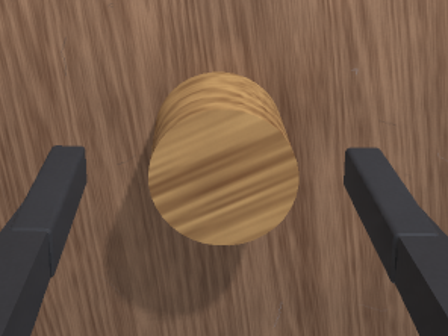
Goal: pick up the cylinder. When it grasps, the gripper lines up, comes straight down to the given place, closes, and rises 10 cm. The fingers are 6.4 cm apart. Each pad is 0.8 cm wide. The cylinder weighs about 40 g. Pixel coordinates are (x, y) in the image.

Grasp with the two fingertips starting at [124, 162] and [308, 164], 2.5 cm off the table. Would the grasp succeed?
Yes.
